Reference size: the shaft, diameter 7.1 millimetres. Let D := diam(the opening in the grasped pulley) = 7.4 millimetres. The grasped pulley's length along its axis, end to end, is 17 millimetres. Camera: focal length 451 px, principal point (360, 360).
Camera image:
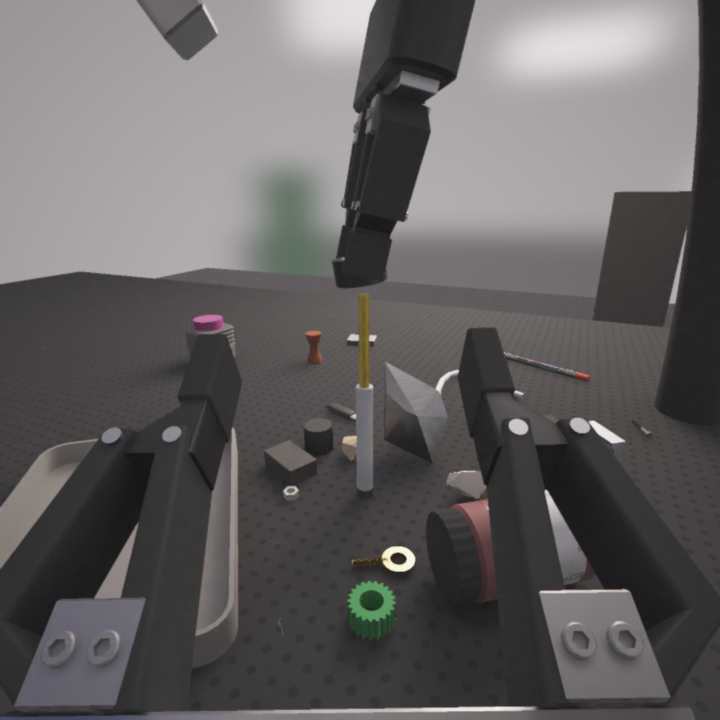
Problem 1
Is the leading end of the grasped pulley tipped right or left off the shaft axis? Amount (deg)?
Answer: right, 9°

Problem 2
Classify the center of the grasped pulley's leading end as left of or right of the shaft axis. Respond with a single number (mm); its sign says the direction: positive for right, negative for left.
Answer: -1.1

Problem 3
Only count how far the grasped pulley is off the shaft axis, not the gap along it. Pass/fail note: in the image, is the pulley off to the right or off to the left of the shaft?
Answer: Off to the left

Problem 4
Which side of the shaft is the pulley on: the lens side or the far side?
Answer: the far side

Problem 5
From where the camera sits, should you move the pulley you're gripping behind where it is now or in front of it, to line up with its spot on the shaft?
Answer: In front

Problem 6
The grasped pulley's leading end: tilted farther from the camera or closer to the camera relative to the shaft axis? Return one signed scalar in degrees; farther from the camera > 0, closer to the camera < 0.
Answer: -1

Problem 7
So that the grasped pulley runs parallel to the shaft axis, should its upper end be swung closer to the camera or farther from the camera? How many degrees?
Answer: closer, 1°
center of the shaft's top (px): (363, 294)
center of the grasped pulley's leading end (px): (361, 282)
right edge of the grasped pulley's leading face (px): (387, 278)
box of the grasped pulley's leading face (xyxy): [336, 276, 387, 288]
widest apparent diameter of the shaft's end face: 11 px
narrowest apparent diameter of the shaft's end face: 2 px
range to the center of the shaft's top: 28.5 cm
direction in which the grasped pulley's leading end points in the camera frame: [0.16, 0.93, 0.32]
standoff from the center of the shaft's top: 5.4 mm
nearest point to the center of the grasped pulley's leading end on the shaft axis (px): (363, 285)
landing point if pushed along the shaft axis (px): (362, 290)
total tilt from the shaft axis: 9°
